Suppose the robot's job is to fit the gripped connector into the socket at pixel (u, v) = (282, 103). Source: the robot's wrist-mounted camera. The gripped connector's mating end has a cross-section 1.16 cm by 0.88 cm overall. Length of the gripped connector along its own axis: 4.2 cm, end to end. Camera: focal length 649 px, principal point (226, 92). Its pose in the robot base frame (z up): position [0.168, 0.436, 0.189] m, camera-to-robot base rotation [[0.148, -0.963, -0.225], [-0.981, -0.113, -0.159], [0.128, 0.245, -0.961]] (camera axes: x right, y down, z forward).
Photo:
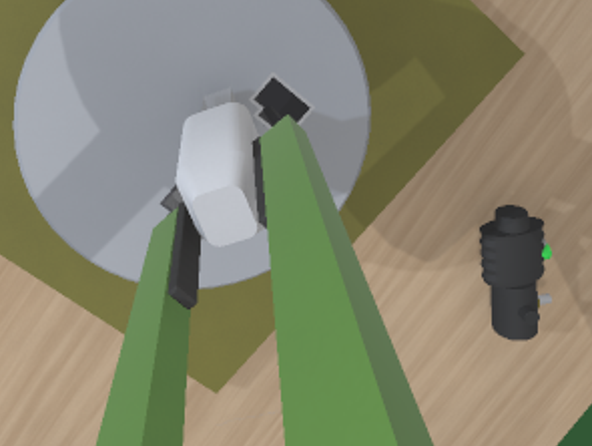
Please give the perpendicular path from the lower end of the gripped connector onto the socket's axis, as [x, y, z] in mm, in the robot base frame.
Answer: [3.5, -13.1, 0.0]
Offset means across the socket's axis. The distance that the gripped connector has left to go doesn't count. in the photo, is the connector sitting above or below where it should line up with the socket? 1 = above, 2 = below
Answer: 2
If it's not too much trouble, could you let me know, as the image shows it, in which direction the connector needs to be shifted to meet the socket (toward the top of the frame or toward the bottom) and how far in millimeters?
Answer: Toward the top of the frame, 2 mm
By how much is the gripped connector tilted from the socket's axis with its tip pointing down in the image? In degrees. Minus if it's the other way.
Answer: -8
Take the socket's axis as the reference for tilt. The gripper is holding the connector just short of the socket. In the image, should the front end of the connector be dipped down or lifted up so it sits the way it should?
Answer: down
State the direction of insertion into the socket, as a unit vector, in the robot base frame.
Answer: [0.00, 0.00, -1.00]
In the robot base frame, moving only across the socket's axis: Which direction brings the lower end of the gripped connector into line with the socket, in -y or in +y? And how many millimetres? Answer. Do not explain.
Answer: -y, 13 mm
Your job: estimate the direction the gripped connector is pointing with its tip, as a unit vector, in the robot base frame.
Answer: [0.16, -0.10, -0.98]
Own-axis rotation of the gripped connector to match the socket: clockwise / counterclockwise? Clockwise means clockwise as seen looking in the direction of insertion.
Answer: Counterclockwise
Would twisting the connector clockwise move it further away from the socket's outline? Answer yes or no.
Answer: Yes
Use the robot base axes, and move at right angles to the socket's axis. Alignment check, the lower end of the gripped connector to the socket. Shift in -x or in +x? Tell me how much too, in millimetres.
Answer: +x, 4 mm
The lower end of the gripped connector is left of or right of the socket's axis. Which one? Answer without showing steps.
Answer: Left
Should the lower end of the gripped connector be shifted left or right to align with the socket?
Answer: Right
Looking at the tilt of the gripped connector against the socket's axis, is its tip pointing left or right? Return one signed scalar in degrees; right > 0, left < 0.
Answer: 7
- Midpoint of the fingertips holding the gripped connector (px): (226, 177)
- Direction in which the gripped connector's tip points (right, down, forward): [0.00, -0.38, 0.92]
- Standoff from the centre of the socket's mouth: 1 mm
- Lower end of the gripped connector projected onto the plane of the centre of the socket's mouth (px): (224, 112)
